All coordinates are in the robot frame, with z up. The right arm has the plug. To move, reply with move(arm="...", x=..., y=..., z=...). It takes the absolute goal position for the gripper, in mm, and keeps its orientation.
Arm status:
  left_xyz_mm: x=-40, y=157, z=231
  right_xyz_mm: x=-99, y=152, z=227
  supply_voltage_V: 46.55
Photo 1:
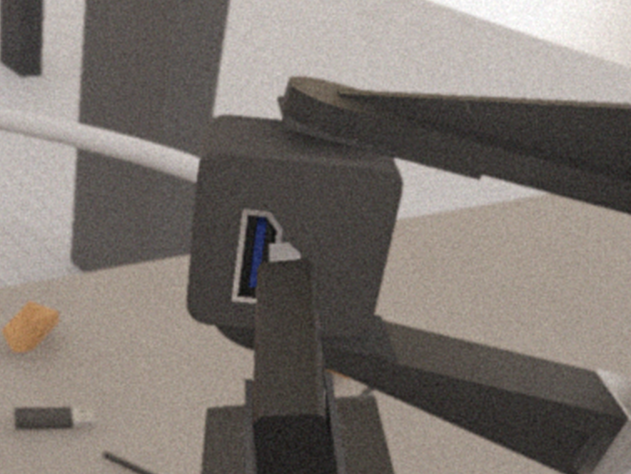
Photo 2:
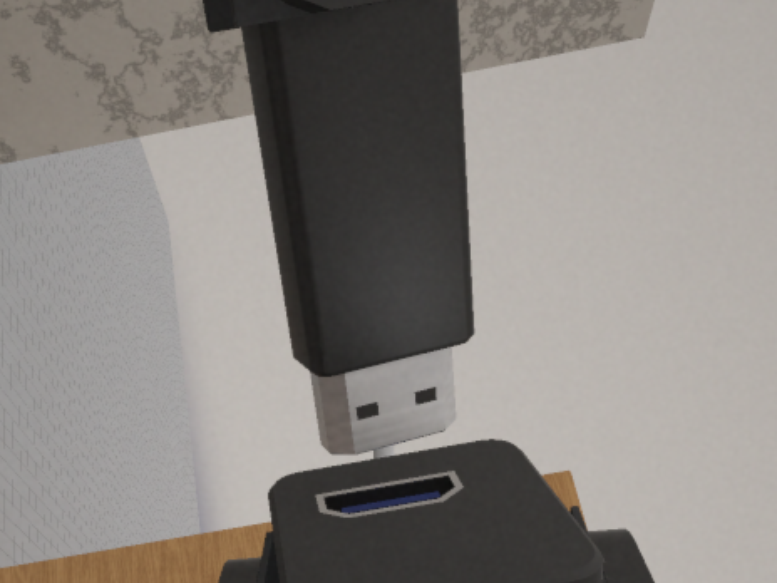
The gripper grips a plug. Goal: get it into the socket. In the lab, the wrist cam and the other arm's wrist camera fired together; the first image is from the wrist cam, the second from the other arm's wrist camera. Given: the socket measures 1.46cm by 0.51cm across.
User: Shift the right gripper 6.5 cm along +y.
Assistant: move(arm="right", x=-99, y=217, z=227)
